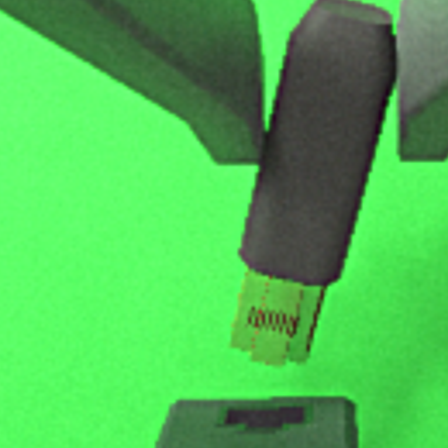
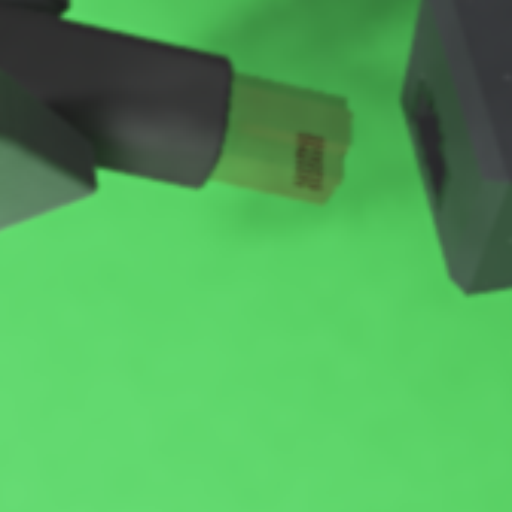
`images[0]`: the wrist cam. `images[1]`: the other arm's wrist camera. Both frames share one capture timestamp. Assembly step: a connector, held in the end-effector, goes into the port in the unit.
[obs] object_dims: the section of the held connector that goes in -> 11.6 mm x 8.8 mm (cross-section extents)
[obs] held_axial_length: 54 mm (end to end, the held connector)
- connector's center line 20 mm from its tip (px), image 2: x=175, y=115
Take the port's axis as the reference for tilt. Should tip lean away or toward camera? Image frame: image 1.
toward
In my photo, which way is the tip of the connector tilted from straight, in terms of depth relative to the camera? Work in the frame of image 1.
Away from the camera
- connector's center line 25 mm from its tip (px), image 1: x=305, y=199
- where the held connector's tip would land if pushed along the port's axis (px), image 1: x=270, y=415
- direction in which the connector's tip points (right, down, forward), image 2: [0.96, 0.20, 0.17]
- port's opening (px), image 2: x=430, y=143
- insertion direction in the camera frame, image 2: [0.99, -0.15, 0.03]
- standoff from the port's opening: 11.3 mm
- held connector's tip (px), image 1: x=268, y=344
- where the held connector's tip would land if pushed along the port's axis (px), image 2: x=428, y=138
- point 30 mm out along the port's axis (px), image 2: x=183, y=180
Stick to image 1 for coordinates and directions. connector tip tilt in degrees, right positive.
-13
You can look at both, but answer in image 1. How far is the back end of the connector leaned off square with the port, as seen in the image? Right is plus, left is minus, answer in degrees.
13°
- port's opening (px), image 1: x=265, y=415
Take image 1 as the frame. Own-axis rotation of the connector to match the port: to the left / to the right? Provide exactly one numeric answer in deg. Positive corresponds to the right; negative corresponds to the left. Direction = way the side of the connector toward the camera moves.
0
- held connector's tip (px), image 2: x=336, y=151
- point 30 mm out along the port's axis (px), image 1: x=259, y=222
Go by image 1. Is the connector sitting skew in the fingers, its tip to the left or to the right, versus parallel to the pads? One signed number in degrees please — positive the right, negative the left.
-14
